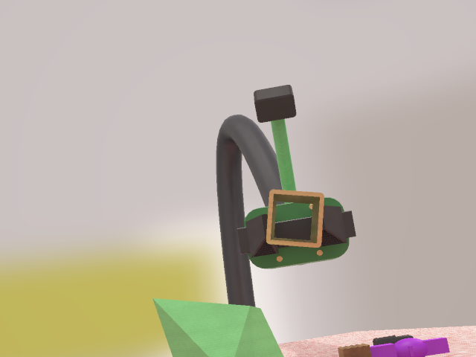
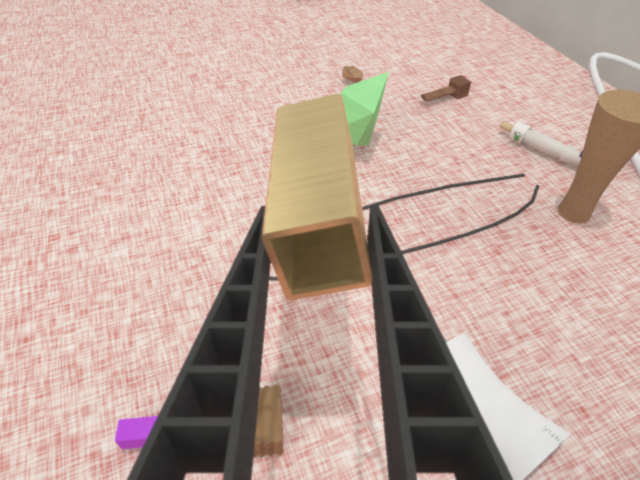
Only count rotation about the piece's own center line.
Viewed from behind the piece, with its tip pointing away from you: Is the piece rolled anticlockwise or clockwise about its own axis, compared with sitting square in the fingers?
anticlockwise
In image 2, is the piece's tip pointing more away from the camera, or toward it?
away
